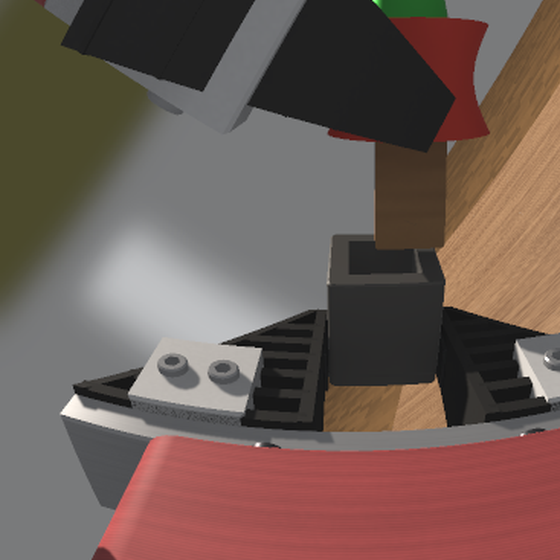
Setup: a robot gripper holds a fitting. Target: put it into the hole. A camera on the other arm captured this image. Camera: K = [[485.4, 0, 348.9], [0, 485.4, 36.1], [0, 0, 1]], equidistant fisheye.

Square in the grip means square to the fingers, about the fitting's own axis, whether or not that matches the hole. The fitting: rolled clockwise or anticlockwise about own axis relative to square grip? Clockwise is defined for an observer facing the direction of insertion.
Clockwise
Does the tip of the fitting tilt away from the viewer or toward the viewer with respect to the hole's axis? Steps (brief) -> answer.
Tip at [407, 238]
30 mm back along its center line: [408, 88]
If it were straight, that would be at [411, 90]
The difference has a component of 3.9 px away from the viewer
At about 0.88 px/mm, that's 3.9 / 0.88 = 4.4 mm
Its rear end leans asin(4.4 / 30) = 8° that way, so its tip points toward the viewer
Answer: Toward
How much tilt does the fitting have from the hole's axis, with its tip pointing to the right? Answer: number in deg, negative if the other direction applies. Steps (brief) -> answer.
Tip at [407, 238]
30 mm back along its center line: [408, 88]
If it were straight, that would be at [411, 90]
The difference has a component of 2.8 px to the left
At about 5.33 px/mm, that's 2.8 / 5.33 = 0.5 mm
Its rear end leans asin(0.5 / 30) = 1° that way, so its tip points to the right
Answer: 1
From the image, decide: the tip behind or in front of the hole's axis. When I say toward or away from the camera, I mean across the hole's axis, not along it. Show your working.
Tip at [407, 238], hole at [383, 256]
Gap along the axis ≈ 3.4 mm
Pushed straight in, it lands at [406, 253]
Its miss has a component of 3.4 px away from the viewer
Scale that way ≈ 2.36 px/mm
Offset = 3.4 / 2.36 = 1.4 mm
Answer: Behind
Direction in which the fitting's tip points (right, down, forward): [0.00, 1.00, -0.09]
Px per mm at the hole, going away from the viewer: 2.4
